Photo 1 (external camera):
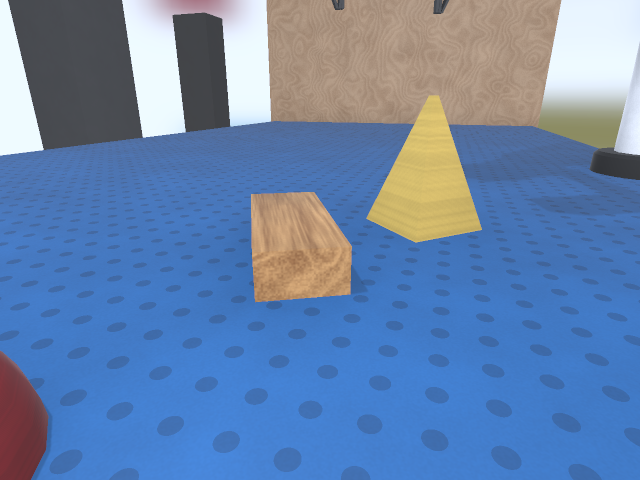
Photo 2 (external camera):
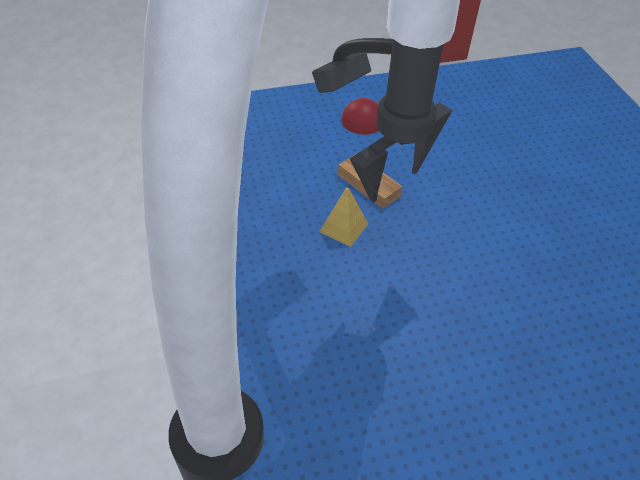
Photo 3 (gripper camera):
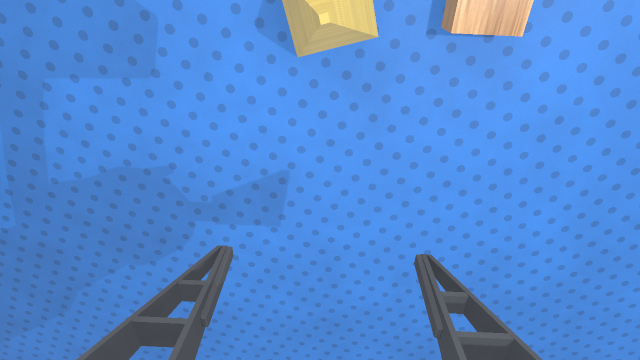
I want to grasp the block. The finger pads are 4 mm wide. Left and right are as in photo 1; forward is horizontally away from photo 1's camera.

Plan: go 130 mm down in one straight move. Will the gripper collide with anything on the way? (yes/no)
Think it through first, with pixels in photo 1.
Path of the gripper's tip: (389, 11) to (378, 210)
Height above the table: 120 mm to -10 mm
After 121 mm, a finger hits the table at (338, 200).
Answer: yes
